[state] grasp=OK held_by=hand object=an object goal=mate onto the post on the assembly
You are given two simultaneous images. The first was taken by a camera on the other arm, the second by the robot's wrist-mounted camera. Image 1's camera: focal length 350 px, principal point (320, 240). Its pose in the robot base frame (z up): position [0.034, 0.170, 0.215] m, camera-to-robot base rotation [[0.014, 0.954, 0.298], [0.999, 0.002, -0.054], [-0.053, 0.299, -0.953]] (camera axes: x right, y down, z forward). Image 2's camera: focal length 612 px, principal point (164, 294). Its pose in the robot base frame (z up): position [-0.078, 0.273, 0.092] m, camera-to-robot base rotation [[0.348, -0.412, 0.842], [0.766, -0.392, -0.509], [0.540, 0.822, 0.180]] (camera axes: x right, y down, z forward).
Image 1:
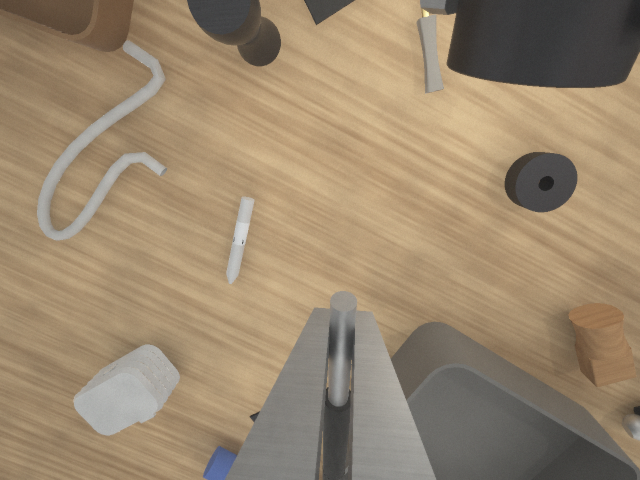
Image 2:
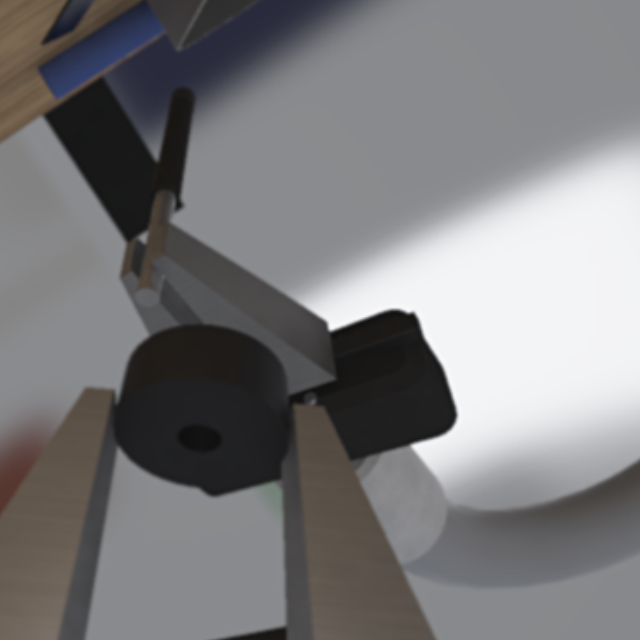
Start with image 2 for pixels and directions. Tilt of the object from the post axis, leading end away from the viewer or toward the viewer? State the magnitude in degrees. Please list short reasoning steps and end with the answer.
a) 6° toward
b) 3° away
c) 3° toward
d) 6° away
If it were straight, the object would be seen about 51° from end-on
It's seen about 48° from end-on
Its back end leans 51 - 48 = 3° toward the viewer, so its leading end points away from the viewer
Answer: b
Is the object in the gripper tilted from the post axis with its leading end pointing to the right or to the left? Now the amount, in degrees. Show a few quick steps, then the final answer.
Leading end at (205, 382)
10 mm back along its center line: (201, 421)
If it were straight, that would be at (202, 423)
The difference has a component of 1.9 px to the left
At about 5.24 px/mm, that's 1.9 / 5.24 = 0.4 mm
Its back end leans asin(0.4 / 10) = 2° that way, so its leading end points to the right
Answer: Right, 2°
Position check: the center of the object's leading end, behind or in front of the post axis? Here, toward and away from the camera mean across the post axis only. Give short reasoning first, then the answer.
Image 2: leading end at (205, 382), post at (147, 297)
Image 1: leading end at (528, 69), post at (343, 301)
Let g be the gap along the axis, d the offset away from image 2's camera, and s the offset to the right in image 2
s ≈ 16.9 mm
In image 2 it looks 14.9 mm out along the axis: 0.69 g + 0.72 d - 0.05 s = 14.9
In image 1 it looks 49.6 mm out along the axis: 0.66 g - 0.57 d - 0.49 s = 49.6
Solving: g = 58.3 mm, d = -34.0 mm
Answer: In front
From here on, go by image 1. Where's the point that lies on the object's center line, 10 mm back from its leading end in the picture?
(547, 12)
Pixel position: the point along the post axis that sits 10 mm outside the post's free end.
(345, 276)
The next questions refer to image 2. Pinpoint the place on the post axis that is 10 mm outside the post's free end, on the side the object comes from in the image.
(143, 320)
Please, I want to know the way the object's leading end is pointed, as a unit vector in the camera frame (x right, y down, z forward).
[0.13, -0.64, 0.76]
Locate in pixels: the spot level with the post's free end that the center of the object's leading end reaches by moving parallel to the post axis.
(216, 215)
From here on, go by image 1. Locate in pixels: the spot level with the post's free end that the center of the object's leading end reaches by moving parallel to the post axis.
(458, 273)
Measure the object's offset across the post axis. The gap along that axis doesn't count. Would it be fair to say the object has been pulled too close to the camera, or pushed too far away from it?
pushed
